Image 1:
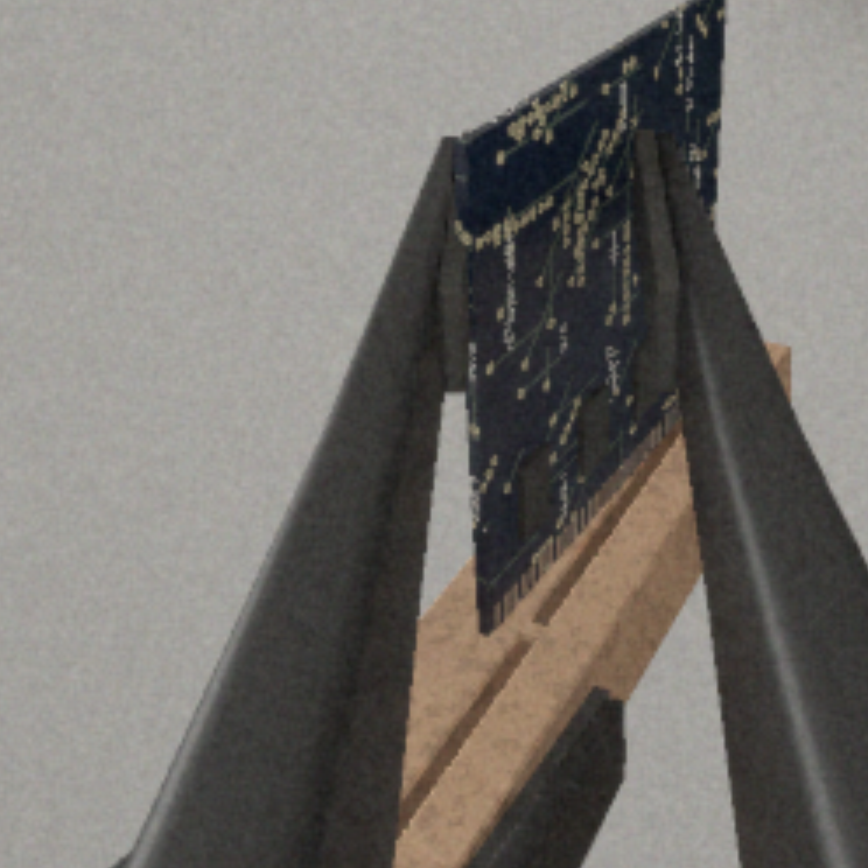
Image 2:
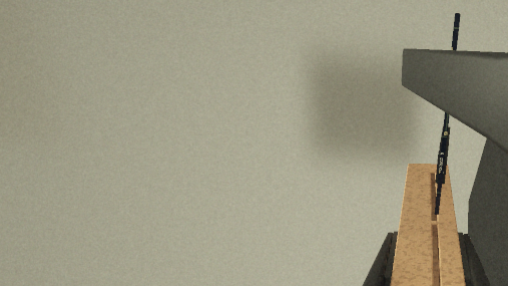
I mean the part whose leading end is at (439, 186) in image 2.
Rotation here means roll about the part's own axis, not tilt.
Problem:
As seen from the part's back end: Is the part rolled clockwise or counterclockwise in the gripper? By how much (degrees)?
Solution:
32° clockwise
